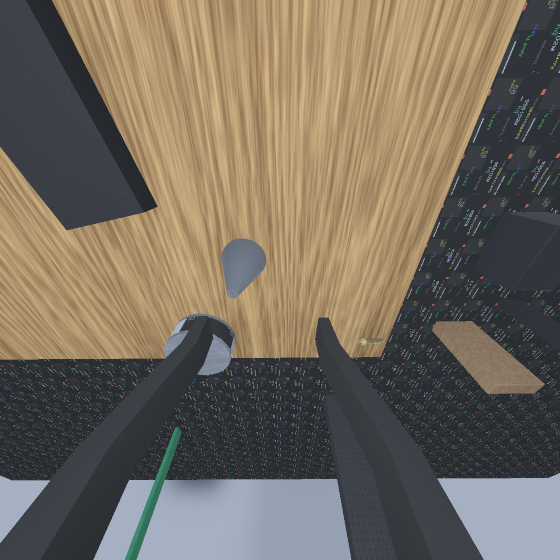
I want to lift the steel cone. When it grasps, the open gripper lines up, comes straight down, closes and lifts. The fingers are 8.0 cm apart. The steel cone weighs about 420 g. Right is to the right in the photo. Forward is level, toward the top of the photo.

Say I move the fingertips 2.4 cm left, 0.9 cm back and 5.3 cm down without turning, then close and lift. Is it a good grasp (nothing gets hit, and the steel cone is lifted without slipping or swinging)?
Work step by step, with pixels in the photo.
Open fingertips: [204, 295] and [284, 296]
Their height above the table: 4.3 cm
Way in: clear.
The fingers overlap it by 1.3 cm from their tips.
They meet a corner or a slope.
That's too steep for friction to hold.
Answer: No.
